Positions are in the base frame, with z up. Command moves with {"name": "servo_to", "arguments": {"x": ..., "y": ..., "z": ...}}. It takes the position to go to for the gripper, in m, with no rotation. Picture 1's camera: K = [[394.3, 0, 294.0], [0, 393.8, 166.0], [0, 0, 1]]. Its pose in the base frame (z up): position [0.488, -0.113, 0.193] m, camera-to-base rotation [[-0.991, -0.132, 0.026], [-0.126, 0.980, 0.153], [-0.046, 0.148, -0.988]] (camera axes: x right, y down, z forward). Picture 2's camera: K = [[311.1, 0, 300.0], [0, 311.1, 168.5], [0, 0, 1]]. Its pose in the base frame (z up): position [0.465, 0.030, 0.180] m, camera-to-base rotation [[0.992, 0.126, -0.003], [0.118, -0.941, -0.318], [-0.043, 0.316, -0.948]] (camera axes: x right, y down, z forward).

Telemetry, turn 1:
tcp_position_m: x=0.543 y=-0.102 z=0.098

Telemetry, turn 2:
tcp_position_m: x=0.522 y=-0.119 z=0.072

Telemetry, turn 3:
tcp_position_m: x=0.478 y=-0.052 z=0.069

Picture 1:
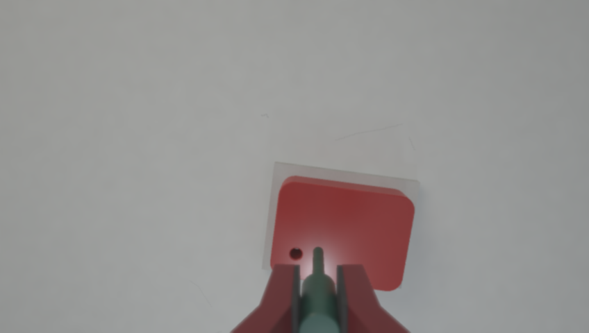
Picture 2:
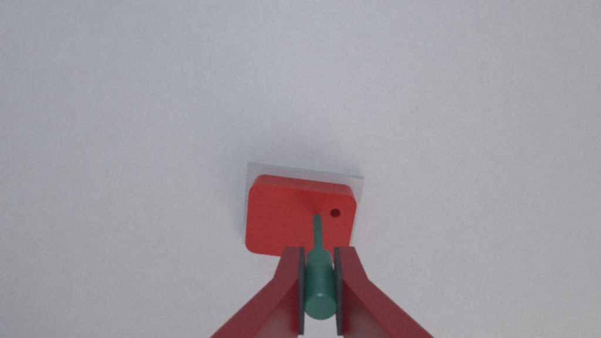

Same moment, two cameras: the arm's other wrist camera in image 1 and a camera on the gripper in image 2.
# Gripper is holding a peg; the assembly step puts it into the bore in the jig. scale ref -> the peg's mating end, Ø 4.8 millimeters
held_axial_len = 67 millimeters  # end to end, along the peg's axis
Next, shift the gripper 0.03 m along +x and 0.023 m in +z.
{"name": "servo_to", "arguments": {"x": 0.508, "y": -0.052, "z": 0.092}}

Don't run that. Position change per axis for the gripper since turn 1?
x=-0.065 y=0.050 z=-0.029

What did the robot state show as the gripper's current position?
x=0.478 y=-0.052 z=0.069
